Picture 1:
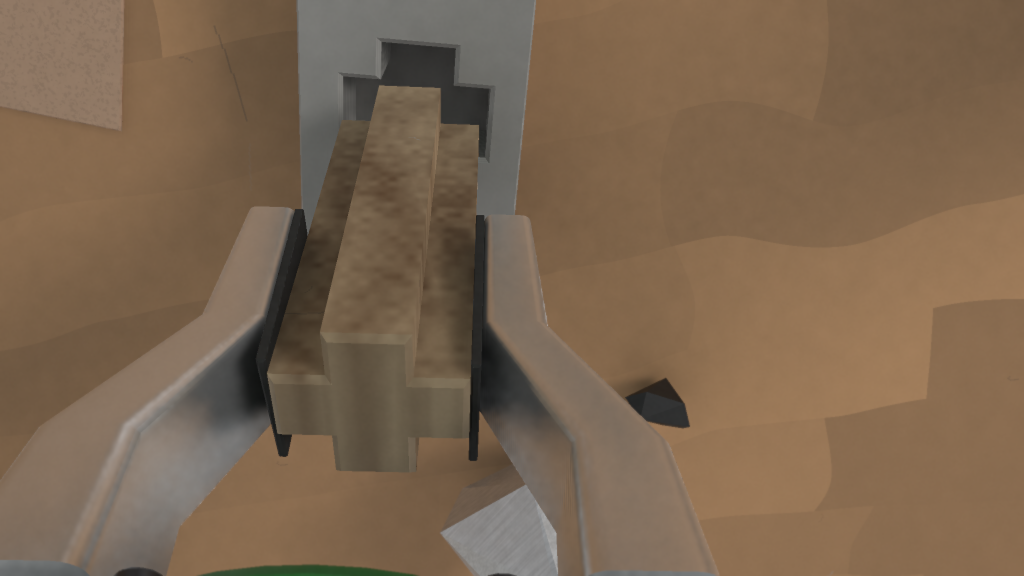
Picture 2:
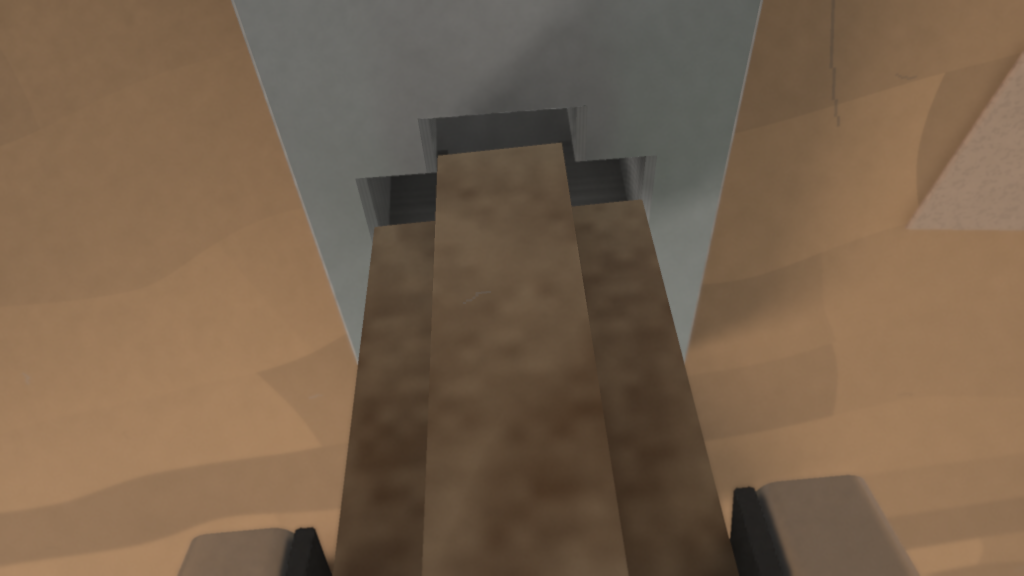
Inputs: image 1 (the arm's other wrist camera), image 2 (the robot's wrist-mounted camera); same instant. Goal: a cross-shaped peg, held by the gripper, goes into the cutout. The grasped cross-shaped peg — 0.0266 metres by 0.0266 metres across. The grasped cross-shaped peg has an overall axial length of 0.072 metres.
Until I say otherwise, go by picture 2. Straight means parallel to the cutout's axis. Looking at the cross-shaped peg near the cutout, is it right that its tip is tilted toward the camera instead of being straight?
No

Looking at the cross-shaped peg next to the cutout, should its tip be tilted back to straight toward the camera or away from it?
Its tip should be tilted back toward the camera.

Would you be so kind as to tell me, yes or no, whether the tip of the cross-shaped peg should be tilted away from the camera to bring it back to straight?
No

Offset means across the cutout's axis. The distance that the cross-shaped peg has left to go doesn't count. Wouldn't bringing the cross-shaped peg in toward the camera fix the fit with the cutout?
No

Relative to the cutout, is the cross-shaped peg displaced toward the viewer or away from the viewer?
Toward the viewer

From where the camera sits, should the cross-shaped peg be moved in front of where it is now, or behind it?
behind

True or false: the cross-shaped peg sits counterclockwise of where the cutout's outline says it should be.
True.
